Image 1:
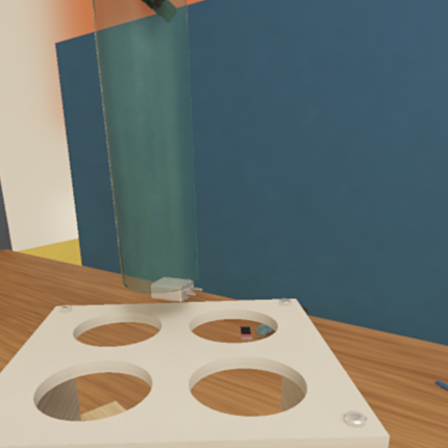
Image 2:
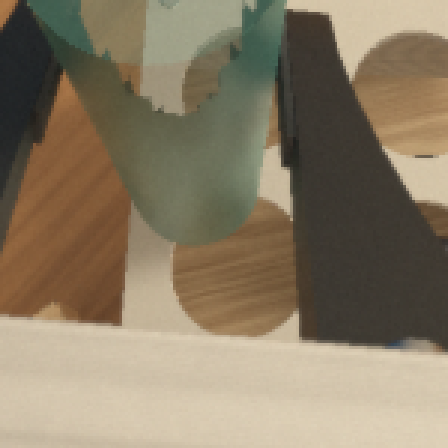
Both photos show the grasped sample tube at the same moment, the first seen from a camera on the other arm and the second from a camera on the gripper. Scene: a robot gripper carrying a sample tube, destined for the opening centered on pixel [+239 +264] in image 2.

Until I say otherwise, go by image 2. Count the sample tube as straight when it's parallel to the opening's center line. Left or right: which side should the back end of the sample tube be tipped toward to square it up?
Left
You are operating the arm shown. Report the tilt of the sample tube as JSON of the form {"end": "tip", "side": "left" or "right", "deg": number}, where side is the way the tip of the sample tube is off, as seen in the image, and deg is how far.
{"end": "tip", "side": "left", "deg": 2}
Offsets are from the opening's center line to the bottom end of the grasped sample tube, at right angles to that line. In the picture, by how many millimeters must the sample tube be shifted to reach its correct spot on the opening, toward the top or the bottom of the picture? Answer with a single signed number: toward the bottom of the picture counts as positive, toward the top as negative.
+16 mm
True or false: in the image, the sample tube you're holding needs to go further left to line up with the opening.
False
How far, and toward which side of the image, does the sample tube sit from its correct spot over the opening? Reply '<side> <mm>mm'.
left 9mm
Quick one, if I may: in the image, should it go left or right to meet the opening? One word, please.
right
